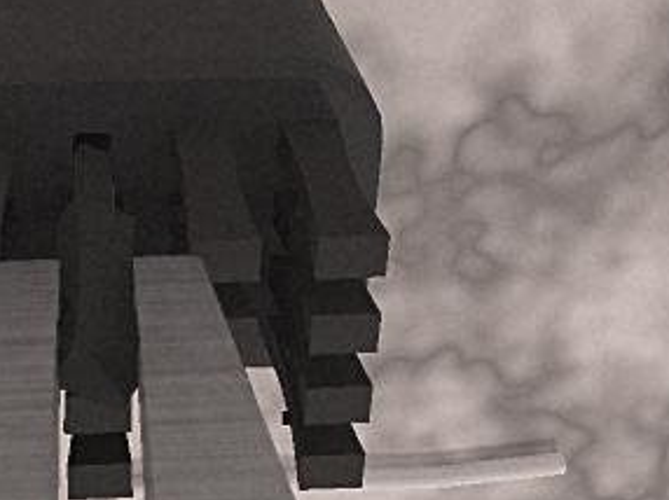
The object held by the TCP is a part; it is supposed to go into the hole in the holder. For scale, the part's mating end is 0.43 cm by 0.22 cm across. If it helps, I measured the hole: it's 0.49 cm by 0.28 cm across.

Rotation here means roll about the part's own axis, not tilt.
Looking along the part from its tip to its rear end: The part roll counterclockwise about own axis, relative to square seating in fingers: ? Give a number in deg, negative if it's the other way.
28
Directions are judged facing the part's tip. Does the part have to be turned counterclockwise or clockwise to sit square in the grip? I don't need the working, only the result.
clockwise
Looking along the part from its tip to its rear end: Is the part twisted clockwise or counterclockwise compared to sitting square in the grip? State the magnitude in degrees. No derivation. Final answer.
28° counterclockwise
